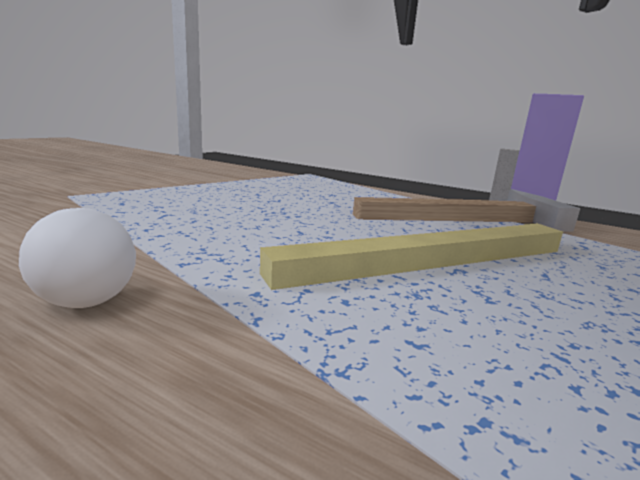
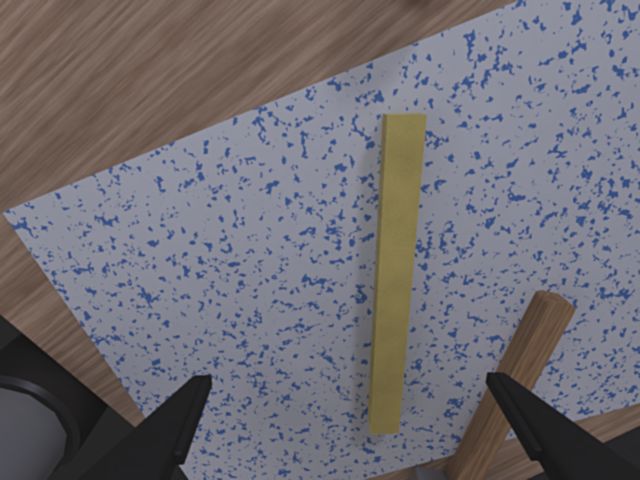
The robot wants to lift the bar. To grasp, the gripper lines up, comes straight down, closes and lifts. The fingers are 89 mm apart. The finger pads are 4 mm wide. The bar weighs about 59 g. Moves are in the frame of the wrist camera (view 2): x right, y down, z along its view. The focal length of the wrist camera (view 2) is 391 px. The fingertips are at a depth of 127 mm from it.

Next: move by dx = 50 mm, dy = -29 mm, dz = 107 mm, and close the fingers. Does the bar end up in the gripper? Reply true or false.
true

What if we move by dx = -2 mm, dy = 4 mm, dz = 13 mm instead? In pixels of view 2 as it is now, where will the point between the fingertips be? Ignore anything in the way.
[341, 375]

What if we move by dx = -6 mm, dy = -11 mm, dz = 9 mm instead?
[330, 337]
